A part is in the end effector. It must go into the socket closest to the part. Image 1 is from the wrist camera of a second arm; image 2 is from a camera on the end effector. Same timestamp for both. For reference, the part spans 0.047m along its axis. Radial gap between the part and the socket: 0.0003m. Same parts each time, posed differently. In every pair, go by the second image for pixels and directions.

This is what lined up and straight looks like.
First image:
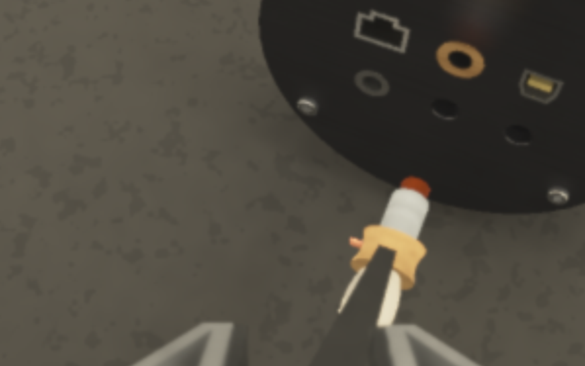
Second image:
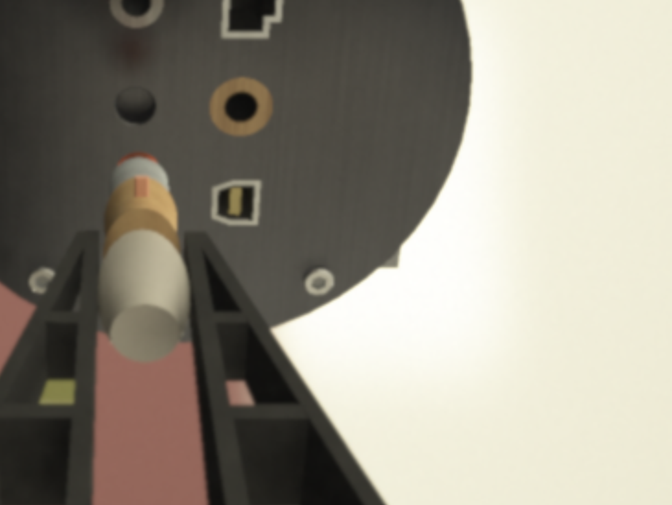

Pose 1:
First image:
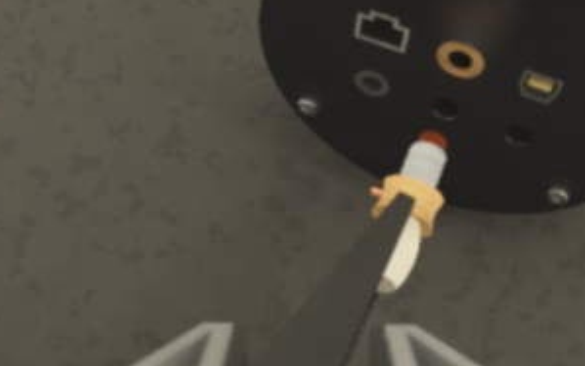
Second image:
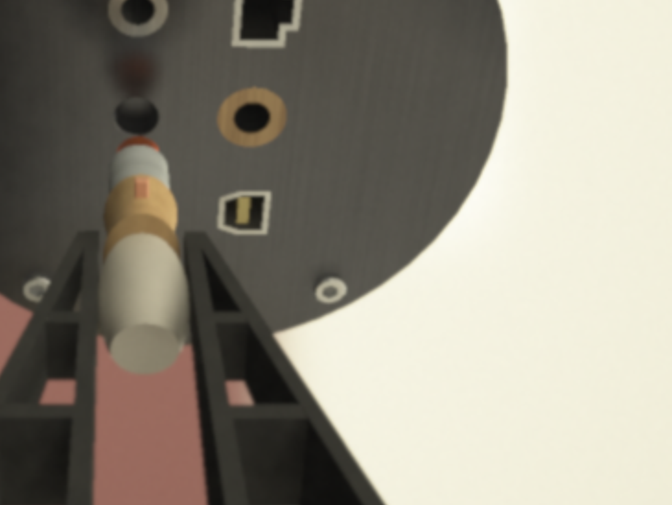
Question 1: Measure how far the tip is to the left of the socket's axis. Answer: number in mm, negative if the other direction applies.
-0.1

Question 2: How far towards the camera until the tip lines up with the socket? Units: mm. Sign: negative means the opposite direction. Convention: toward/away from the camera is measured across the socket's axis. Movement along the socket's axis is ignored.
0.0

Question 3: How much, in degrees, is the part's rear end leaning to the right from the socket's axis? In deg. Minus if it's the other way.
0

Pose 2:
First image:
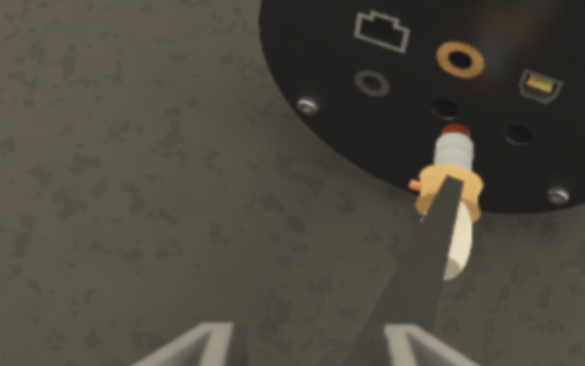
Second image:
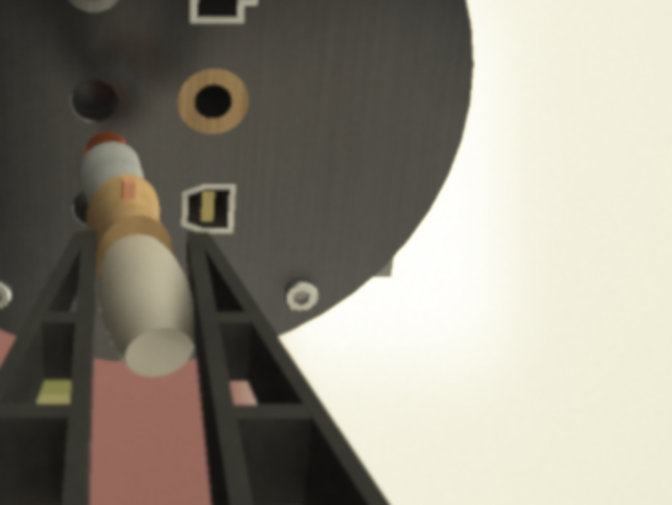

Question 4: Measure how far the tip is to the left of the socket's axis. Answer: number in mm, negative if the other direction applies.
-2.3

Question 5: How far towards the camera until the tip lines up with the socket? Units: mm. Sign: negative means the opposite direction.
5.2

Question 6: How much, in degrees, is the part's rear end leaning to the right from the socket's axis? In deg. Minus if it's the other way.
10

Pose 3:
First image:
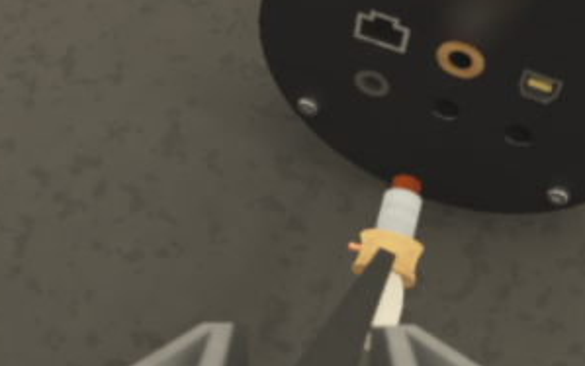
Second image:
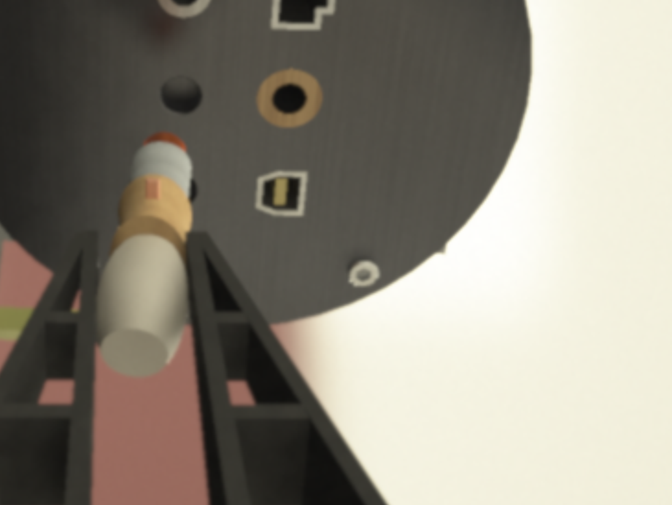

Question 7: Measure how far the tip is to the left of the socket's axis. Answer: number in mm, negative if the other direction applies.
3.1

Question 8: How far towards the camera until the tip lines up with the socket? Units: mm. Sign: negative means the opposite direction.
-2.8

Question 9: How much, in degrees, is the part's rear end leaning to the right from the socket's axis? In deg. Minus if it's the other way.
-5

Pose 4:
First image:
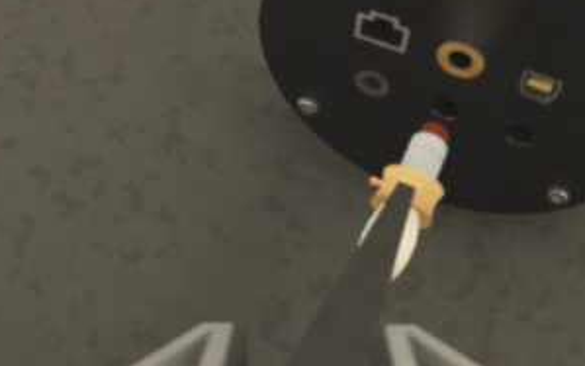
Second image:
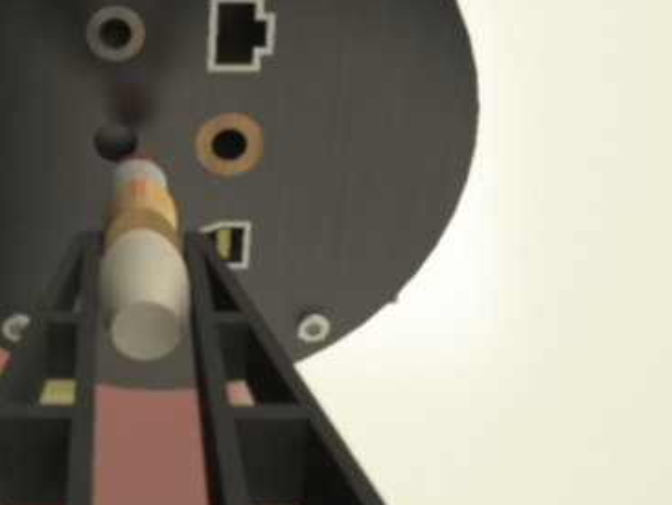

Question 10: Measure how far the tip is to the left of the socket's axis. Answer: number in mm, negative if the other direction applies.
-3.8

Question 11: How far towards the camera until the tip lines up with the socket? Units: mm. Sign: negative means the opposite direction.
-0.1

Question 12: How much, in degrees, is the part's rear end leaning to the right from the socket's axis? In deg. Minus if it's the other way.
0
